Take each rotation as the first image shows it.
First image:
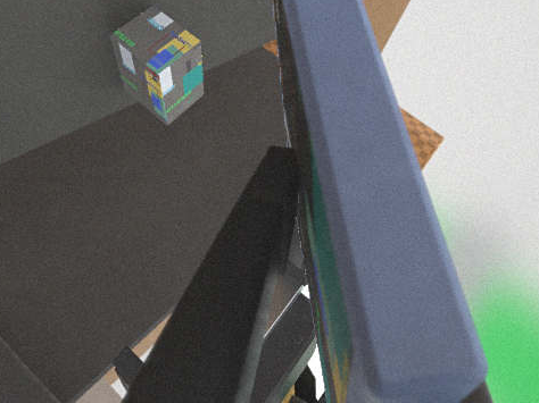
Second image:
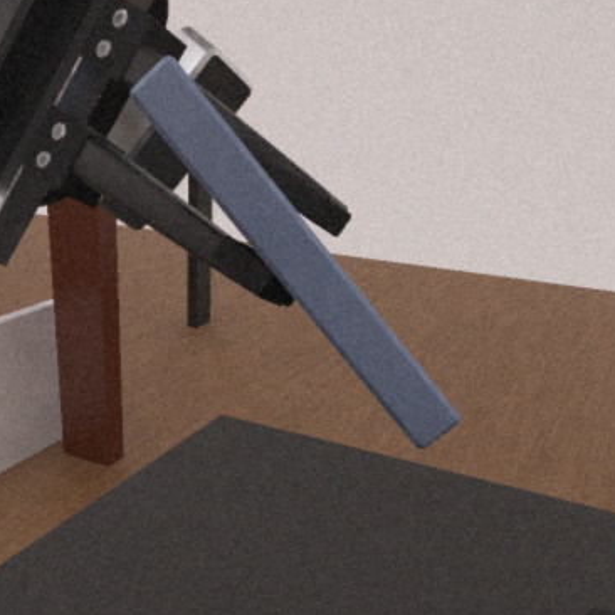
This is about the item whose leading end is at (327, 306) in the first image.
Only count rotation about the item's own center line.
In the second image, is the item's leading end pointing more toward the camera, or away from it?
toward
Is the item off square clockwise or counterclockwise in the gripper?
counterclockwise
